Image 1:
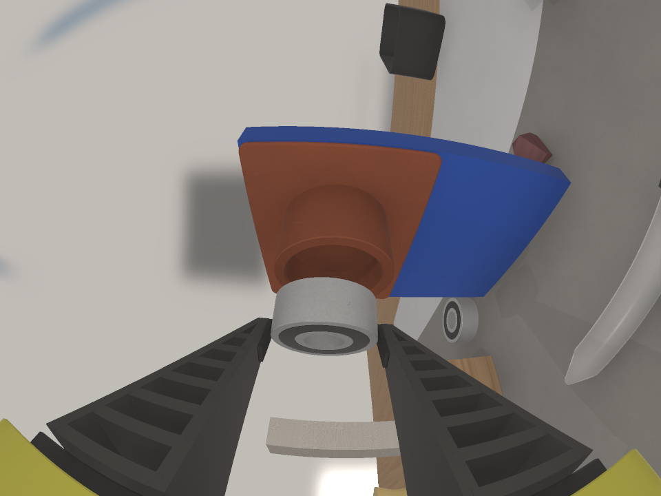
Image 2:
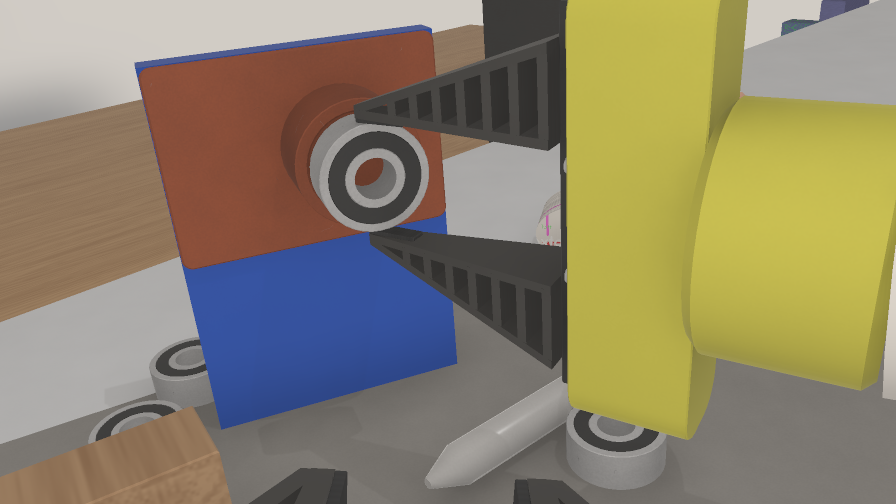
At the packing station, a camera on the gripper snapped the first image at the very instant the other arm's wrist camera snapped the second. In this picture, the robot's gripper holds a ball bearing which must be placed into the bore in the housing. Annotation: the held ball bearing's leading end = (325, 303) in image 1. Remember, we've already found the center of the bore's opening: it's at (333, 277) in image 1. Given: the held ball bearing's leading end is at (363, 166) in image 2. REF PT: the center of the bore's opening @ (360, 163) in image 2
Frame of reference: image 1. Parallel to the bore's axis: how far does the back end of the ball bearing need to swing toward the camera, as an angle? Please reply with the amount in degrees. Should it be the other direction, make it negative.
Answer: 0.6

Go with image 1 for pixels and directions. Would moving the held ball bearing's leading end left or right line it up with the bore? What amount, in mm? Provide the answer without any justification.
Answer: Right, 2.7 mm

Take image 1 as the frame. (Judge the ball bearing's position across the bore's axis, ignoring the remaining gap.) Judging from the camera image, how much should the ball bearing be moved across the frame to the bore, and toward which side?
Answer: 2.7 mm toward the right

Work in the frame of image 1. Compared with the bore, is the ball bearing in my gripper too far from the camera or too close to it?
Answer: It's too far from the camera.

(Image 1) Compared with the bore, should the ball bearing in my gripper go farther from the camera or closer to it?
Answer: It should go closer to the camera.

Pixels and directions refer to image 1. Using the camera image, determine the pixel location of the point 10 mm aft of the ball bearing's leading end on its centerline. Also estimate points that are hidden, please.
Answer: (324, 327)

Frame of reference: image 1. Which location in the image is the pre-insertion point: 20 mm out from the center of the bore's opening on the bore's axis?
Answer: (332, 322)

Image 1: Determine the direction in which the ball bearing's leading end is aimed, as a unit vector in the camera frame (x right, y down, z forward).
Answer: [0.04, -0.78, 0.62]

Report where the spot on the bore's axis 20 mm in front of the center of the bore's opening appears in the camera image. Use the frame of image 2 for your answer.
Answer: (376, 179)

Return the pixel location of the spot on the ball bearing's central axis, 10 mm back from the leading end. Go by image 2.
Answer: (371, 174)

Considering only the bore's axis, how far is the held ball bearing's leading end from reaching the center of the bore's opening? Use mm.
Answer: 11.5 mm

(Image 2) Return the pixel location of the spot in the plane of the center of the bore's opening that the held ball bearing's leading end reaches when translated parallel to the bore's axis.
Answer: (355, 157)

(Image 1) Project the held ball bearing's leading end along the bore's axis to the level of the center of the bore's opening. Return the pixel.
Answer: (327, 279)

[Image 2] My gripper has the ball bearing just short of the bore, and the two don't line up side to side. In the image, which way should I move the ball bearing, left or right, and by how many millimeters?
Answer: Right, 2.1 mm

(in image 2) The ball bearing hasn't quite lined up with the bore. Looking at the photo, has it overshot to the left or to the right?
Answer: It has overshot to the left.
